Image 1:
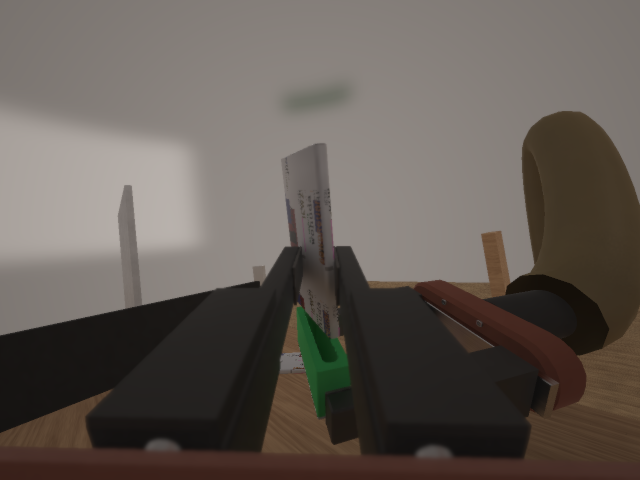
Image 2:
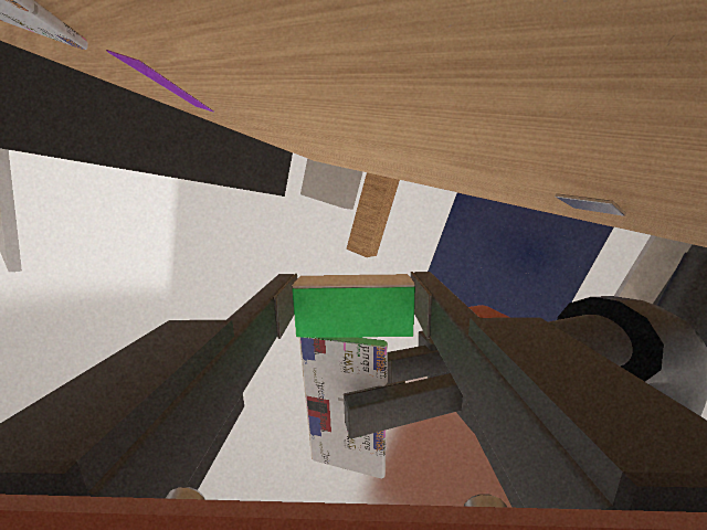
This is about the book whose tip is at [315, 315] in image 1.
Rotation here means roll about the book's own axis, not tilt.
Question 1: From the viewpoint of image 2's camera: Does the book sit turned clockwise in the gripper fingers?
Yes
